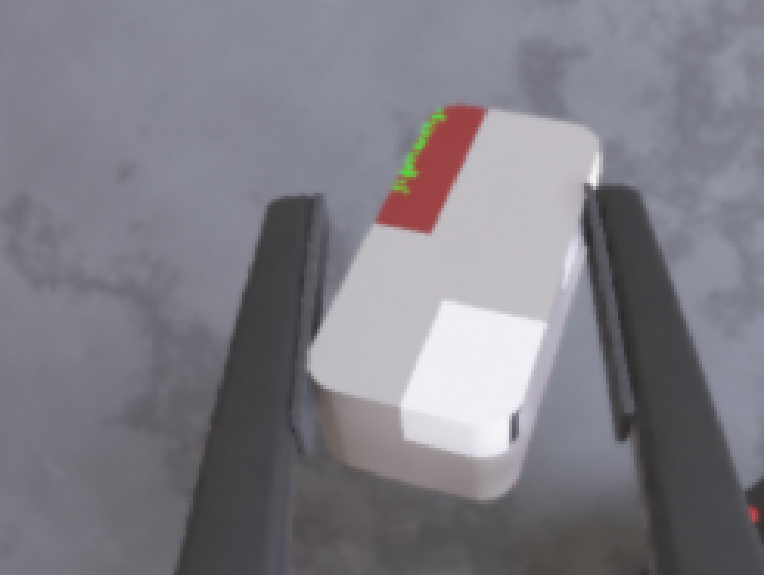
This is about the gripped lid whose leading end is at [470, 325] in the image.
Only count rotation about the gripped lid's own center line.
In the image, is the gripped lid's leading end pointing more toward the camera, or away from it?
away
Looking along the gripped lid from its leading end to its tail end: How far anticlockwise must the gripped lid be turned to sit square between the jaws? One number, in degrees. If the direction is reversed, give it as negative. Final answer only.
-19
